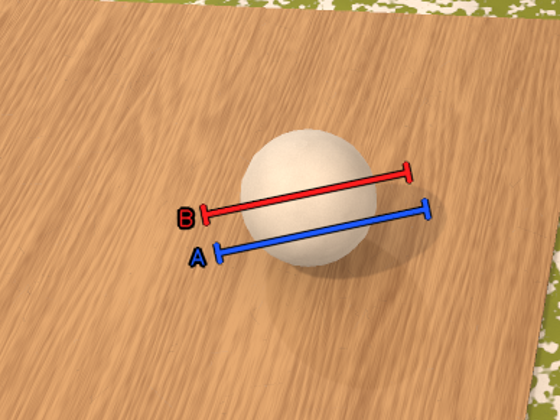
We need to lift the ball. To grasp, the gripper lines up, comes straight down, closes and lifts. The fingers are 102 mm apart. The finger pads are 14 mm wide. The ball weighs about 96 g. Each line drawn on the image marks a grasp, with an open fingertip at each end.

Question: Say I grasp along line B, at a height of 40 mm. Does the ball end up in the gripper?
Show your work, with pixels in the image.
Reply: Open fingertips: [204, 214] and [407, 172]
Way in: clear.
The fingers overlap it by 28 mm from their tips.
Width at the pads: 65 mm
Once gripped, the pads press on it about 10° from head-on.
Weight: about 96 g
Center of mass: [308, 198], 4 mm horizontally from the middle of where it's gripped
The pads can hold that.
Answer: Yes.
